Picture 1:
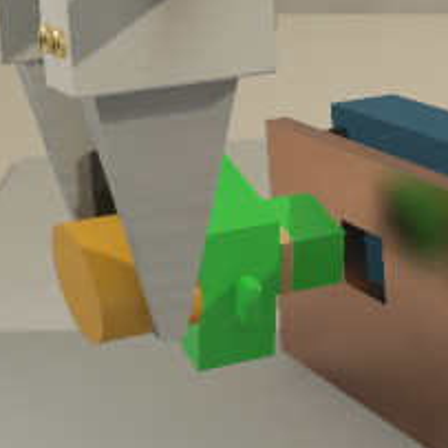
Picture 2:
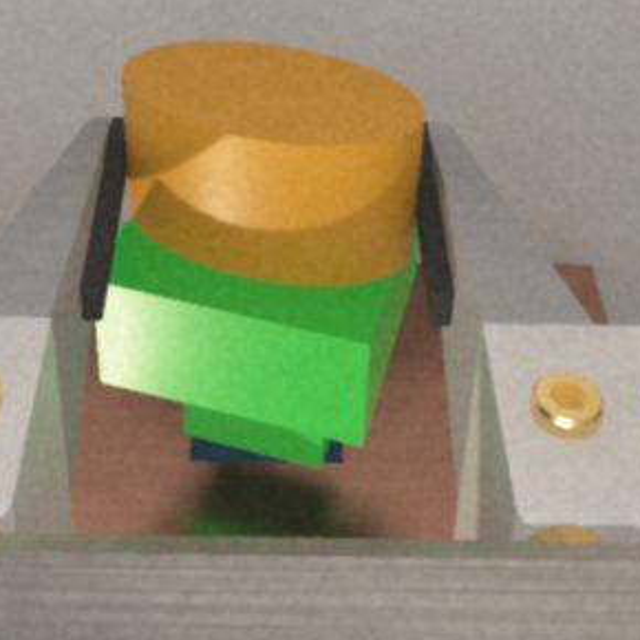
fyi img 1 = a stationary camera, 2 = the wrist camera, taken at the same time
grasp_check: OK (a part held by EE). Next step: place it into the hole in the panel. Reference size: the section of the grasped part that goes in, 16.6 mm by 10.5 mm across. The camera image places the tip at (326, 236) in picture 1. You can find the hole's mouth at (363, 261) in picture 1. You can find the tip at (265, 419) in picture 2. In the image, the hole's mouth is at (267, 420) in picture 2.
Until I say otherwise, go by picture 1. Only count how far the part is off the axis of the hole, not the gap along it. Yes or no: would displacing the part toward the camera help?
No
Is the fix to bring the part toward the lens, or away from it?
Away from the lens, 1.9 mm.
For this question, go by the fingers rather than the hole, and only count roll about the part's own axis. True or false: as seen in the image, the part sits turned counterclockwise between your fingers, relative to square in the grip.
False
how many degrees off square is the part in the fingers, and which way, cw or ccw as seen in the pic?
17° cw
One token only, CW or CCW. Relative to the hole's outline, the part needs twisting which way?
CCW
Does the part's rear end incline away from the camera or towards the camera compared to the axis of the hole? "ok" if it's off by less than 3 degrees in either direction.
ok
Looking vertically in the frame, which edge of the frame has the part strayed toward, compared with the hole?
The top edge
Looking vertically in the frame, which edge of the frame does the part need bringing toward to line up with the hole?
The bottom edge
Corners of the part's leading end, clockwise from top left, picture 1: (311, 193), (344, 232), (342, 279), (308, 240)
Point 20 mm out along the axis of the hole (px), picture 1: (264, 280)
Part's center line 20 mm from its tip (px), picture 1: (225, 255)
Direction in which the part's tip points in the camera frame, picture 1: [0.87, -0.10, 0.48]
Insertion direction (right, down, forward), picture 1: [0.87, -0.10, 0.48]
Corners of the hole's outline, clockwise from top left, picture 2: (195, 380), (339, 382), (343, 463), (189, 460)
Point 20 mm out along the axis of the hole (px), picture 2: (268, 304)
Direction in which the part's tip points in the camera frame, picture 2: [-0.01, 0.85, 0.52]
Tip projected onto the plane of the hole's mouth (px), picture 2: (264, 460)
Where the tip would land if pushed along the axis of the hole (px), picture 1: (361, 229)
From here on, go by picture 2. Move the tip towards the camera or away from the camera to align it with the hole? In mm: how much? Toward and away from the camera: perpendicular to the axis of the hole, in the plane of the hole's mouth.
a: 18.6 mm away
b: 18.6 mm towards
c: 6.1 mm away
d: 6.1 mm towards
c
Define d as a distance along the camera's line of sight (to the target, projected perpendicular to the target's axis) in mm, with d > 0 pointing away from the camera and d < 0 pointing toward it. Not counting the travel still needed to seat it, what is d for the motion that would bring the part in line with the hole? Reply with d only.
6.1
